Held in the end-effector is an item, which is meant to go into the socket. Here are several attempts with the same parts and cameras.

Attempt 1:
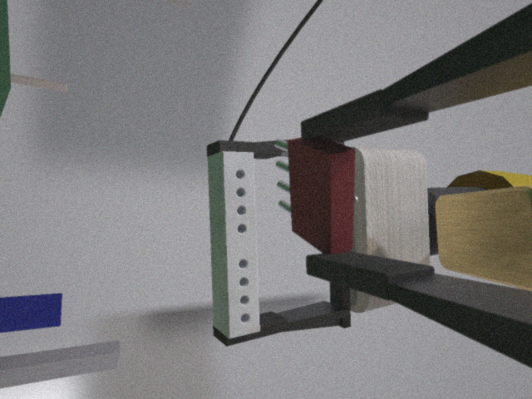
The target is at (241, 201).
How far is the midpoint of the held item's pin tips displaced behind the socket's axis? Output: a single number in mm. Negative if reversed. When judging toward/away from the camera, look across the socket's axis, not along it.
4
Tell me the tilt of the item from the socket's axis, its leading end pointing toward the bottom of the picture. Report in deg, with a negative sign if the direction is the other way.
-20

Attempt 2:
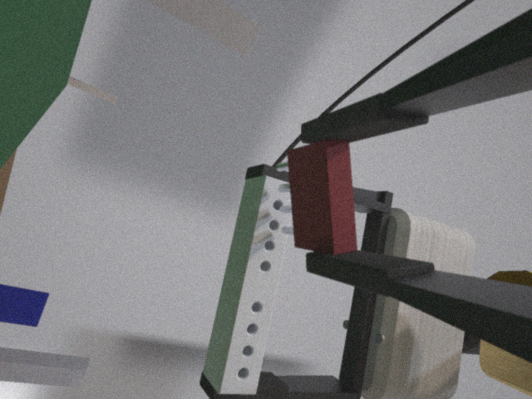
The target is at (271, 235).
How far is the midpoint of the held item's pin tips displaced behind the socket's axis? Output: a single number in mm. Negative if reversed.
2
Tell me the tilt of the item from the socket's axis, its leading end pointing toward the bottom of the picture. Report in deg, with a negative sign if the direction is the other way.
-1
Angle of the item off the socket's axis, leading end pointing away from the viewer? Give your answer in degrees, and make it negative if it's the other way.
1

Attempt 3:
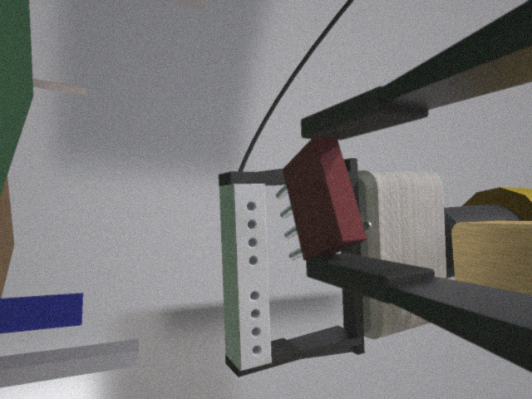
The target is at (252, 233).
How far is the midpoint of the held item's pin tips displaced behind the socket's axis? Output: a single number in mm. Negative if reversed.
2
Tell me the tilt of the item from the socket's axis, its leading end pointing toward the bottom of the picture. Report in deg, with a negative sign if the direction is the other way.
21
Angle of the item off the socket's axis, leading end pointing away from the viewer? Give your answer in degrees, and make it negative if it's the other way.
4

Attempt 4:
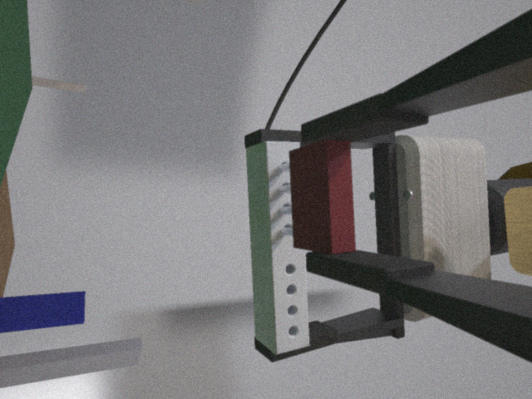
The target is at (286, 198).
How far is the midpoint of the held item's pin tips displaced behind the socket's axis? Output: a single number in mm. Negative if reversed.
-2
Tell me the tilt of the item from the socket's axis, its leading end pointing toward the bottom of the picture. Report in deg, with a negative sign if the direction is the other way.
1
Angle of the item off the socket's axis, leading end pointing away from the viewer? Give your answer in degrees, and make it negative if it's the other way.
1

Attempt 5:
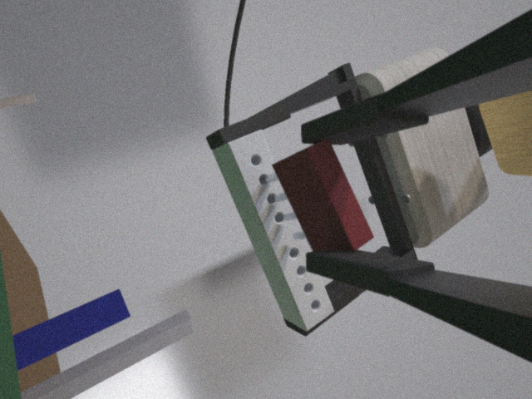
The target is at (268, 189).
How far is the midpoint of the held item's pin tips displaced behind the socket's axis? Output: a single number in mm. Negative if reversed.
5
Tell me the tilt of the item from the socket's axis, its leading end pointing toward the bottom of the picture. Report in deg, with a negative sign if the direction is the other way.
6

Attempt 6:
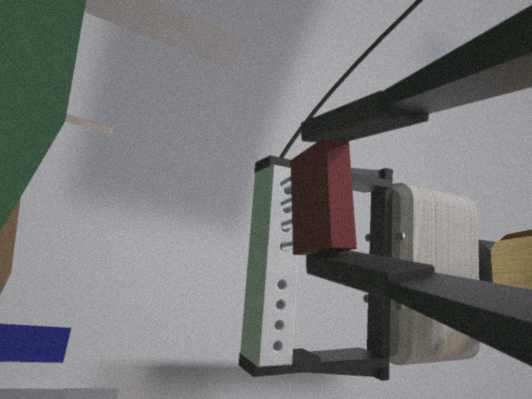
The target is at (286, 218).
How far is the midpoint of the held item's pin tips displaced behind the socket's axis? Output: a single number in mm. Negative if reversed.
-8
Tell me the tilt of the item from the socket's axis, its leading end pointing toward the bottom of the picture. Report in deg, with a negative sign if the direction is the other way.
7

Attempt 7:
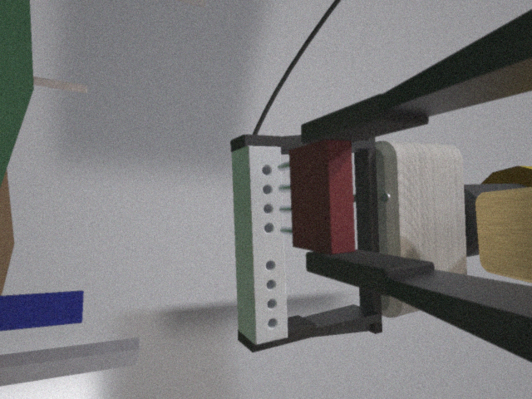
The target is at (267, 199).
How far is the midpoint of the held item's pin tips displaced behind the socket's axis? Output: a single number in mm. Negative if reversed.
0
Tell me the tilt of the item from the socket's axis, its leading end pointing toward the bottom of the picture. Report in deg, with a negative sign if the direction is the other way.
0
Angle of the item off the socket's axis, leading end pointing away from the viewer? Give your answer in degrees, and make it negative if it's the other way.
0

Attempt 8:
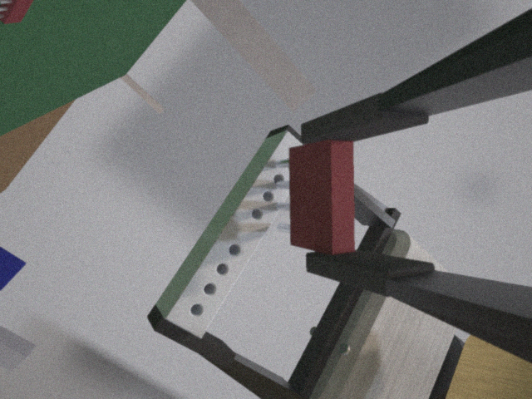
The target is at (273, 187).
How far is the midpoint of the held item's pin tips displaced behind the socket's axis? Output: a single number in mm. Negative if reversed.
2
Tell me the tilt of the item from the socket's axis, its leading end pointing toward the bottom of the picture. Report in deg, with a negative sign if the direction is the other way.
-2
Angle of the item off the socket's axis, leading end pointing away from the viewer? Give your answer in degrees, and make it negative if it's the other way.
-3
